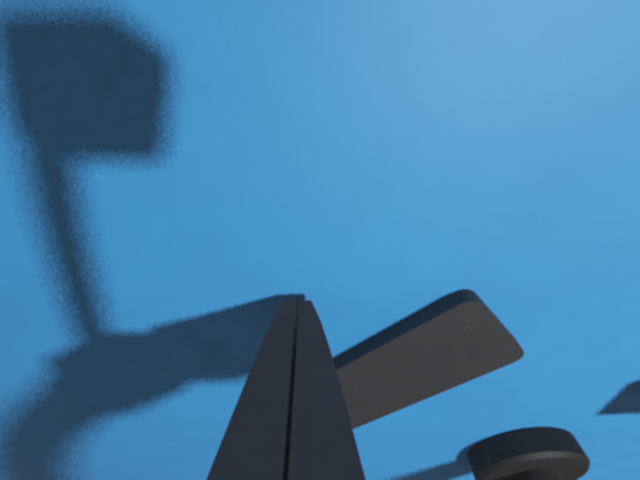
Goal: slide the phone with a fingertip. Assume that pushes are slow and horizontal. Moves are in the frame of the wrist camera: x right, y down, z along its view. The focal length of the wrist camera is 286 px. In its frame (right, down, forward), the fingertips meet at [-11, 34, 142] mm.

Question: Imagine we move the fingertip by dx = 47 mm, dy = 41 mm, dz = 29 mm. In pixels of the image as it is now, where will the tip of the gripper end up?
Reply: [381, 365]

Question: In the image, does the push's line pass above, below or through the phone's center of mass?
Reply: Through it

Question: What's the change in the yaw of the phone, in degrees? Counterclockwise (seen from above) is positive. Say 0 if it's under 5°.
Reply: 0
